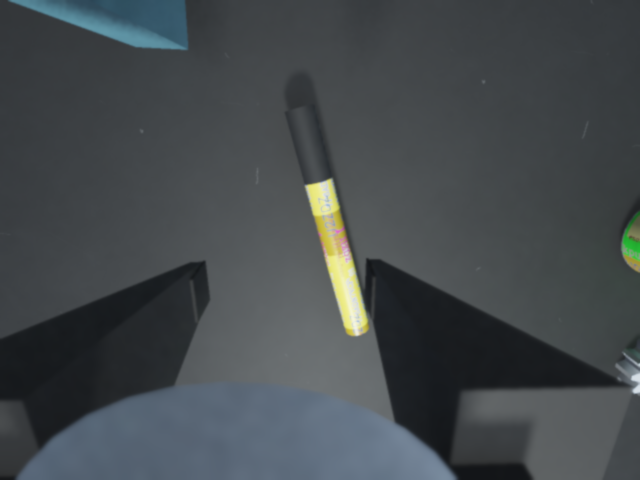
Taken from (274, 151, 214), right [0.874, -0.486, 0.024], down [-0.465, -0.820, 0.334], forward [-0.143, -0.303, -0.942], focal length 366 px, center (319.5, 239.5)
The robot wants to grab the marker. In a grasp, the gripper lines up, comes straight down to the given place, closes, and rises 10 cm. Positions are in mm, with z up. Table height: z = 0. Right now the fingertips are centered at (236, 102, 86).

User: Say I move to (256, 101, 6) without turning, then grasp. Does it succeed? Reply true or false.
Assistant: true

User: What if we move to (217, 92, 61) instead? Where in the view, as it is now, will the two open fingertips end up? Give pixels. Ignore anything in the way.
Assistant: (202, 290) and (332, 288)

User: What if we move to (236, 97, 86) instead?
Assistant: (216, 291) and (371, 288)

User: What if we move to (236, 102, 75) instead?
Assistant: (215, 268) and (361, 266)

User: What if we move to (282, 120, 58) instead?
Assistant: (292, 167) and (434, 166)

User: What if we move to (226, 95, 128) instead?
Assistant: (156, 378) and (367, 373)

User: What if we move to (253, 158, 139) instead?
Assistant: (42, 131) and (352, 129)

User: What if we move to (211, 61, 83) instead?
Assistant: (218, 376) and (355, 373)

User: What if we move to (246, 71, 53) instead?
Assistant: (280, 291) and (402, 289)
